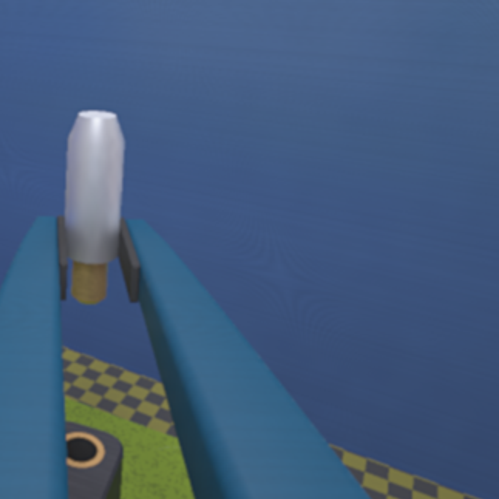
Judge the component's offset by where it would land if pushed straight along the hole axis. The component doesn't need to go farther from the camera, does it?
No, it doesn't.
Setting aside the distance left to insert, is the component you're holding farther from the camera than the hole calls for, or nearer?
Farther
